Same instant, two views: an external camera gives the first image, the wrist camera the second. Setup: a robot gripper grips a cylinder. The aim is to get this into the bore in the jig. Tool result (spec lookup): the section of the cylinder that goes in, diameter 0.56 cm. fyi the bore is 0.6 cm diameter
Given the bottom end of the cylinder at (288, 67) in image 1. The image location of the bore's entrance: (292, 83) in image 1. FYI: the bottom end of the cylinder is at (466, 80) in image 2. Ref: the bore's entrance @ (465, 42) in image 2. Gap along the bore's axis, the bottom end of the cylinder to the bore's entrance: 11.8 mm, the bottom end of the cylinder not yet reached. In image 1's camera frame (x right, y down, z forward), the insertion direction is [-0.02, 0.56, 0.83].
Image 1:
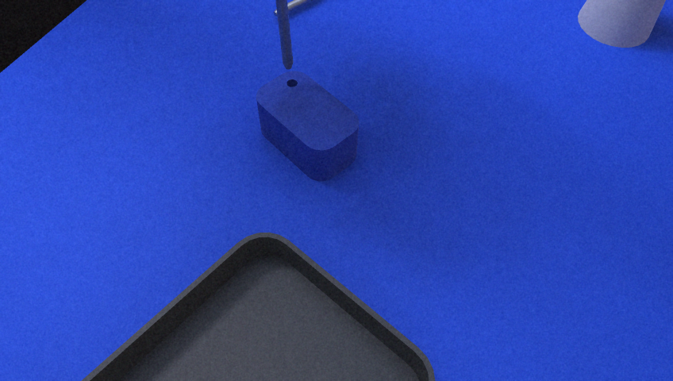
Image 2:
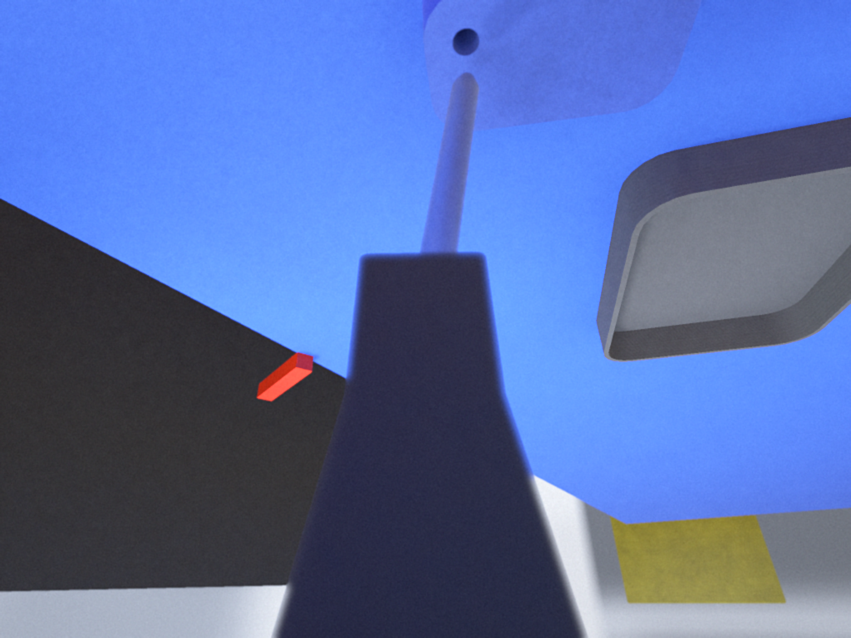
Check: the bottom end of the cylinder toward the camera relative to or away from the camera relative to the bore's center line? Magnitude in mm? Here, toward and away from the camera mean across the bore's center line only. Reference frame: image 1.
Toward, 0.3 mm
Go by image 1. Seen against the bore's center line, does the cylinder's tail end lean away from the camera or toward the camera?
Away
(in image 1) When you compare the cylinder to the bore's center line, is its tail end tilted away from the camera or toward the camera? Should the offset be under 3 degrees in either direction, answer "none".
Away
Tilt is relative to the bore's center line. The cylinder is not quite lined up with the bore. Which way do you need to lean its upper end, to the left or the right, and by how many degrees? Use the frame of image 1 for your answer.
To the right, 2°
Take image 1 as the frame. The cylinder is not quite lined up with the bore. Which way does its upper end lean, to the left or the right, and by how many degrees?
To the left, 2°
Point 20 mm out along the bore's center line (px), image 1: (290, 55)
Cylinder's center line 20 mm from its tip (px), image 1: (284, 33)
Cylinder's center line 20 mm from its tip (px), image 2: (457, 139)
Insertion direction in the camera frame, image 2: [-0.02, -0.87, 0.50]
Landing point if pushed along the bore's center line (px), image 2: (463, 48)
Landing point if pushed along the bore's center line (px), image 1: (289, 83)
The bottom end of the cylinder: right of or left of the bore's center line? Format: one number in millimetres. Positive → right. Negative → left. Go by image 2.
-0.7
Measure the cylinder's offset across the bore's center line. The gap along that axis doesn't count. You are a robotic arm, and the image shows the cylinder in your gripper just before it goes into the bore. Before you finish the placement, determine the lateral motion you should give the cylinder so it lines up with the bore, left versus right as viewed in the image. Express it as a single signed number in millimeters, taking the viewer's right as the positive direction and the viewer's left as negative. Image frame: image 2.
+0.7 mm
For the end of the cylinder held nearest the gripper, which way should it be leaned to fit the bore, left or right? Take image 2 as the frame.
right
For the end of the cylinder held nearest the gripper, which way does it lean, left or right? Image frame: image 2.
left
